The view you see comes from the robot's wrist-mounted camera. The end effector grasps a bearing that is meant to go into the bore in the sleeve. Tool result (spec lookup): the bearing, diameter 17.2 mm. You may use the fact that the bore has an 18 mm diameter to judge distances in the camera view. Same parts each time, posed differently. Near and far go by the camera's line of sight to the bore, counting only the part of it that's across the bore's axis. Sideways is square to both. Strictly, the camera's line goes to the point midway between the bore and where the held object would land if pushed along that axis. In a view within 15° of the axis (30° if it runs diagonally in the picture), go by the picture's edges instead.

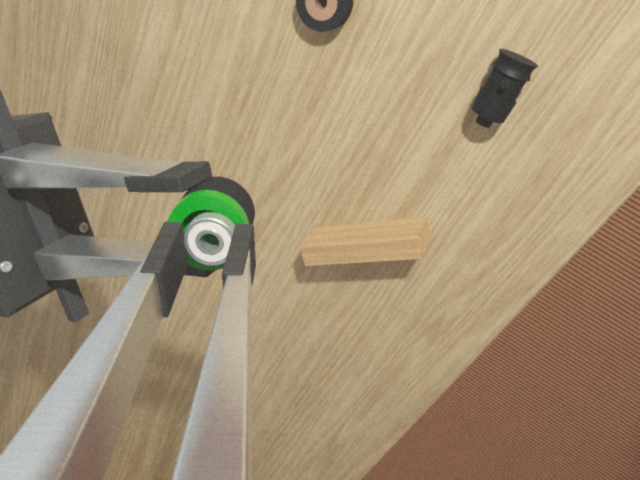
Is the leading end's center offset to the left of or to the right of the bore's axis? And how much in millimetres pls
Right, 2.2 mm

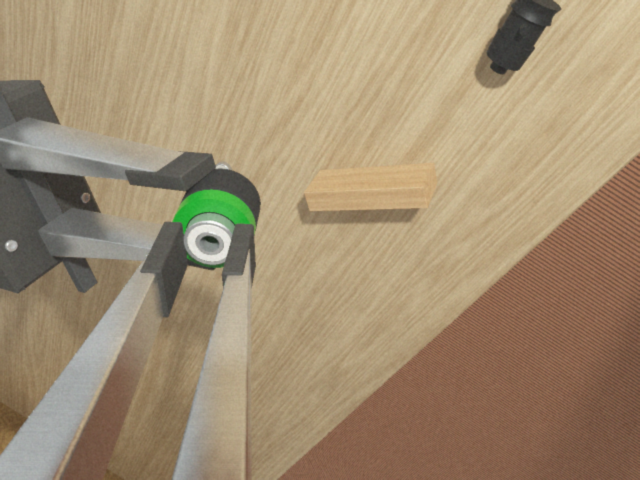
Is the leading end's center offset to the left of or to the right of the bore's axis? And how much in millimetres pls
0.0 mm

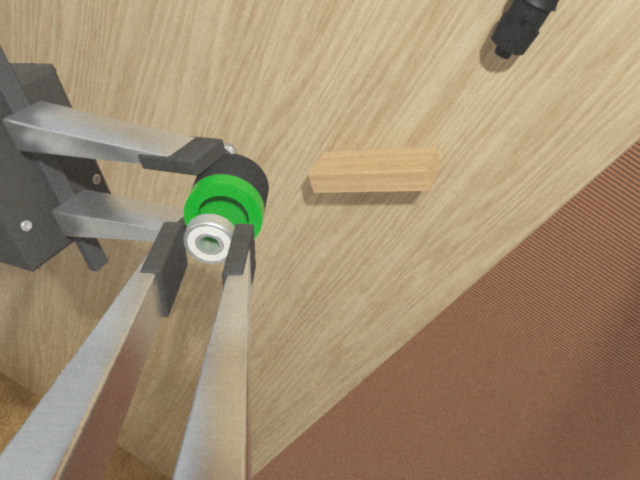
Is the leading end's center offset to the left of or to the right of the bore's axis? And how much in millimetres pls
Left, 1.7 mm

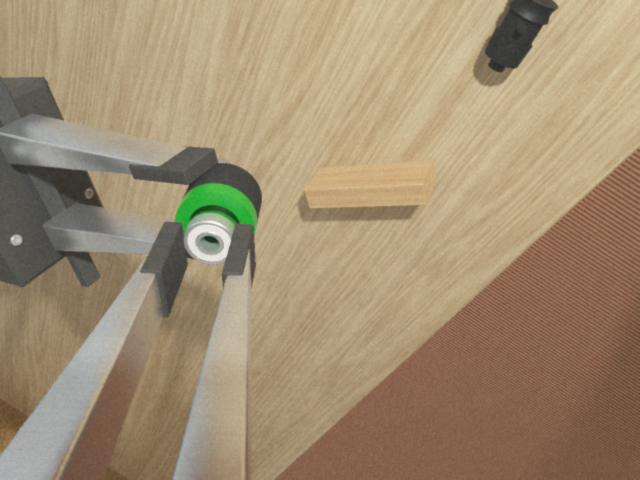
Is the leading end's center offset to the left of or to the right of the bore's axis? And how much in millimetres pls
0.0 mm

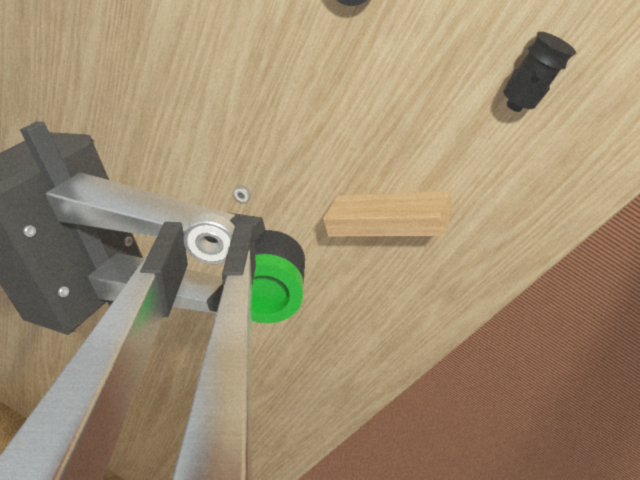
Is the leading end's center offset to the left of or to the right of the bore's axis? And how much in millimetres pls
Left, 22.2 mm

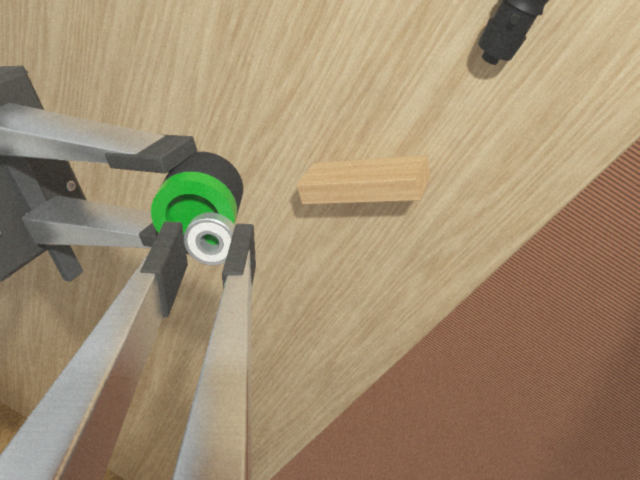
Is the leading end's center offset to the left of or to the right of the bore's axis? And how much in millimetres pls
Right, 8.2 mm
